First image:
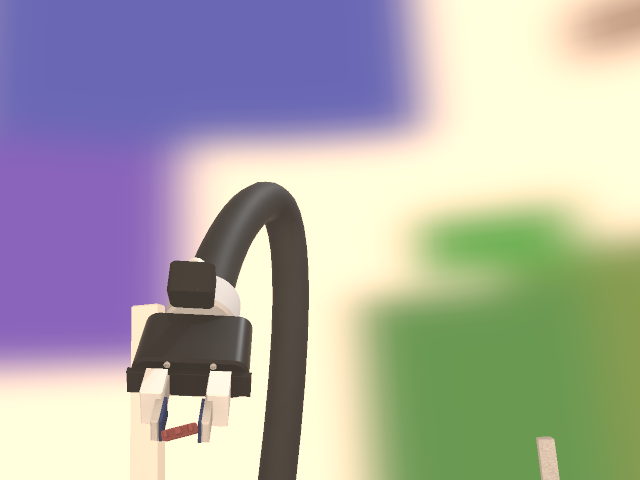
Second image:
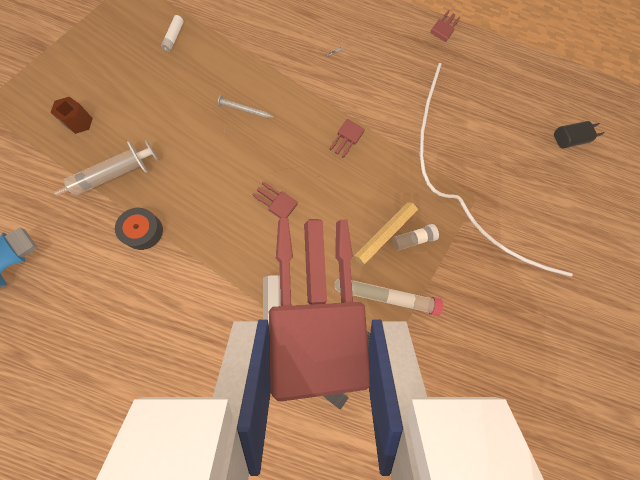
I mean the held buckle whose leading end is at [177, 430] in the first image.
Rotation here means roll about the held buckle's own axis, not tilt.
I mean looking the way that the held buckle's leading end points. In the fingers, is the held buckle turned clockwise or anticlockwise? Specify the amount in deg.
Clockwise, 16.5 degrees
